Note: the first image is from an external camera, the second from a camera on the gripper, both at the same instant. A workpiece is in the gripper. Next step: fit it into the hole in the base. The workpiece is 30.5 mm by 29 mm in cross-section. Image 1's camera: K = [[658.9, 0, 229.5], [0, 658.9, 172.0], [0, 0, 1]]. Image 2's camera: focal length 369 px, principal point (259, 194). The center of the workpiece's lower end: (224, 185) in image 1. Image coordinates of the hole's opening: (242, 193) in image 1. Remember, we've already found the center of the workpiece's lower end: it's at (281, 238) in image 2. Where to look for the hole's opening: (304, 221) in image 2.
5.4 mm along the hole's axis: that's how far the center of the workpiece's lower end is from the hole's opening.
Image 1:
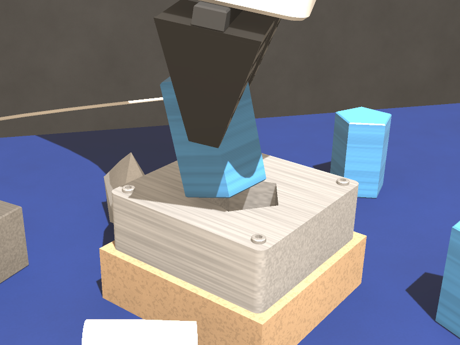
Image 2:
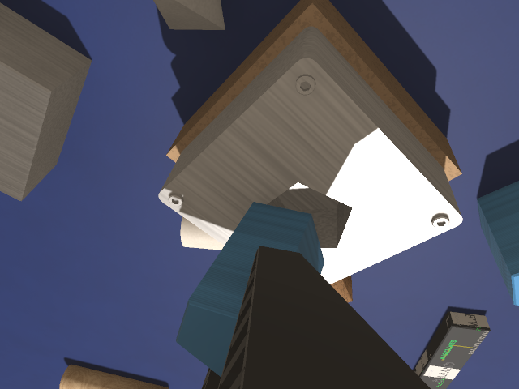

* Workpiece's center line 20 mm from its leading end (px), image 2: (260, 280)
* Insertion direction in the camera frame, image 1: [-0.02, 0.91, 0.41]
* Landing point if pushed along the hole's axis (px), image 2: (282, 227)
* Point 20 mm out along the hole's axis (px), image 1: (243, 144)
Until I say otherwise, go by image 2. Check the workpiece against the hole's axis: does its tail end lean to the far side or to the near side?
Near side
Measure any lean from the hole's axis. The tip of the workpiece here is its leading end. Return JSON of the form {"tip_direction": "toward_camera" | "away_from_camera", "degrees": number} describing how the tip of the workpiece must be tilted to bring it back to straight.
{"tip_direction": "toward_camera", "degrees": 7}
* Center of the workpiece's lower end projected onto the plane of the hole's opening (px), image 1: (224, 197)
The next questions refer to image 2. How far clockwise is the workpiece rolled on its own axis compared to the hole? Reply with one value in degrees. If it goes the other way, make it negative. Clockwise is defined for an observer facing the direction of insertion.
-26
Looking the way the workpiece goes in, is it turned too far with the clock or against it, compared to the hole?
Against it
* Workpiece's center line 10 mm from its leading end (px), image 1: (219, 160)
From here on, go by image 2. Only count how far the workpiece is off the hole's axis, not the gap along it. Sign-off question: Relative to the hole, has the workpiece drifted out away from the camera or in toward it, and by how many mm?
Out away from the camera, 3.9 mm
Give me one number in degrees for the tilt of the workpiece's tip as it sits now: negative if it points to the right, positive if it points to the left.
-12°
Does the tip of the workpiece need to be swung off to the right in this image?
No.
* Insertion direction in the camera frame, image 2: [0.15, -0.65, 0.75]
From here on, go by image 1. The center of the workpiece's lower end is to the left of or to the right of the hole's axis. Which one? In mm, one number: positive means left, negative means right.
+6.7
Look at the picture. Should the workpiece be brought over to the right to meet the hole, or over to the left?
right
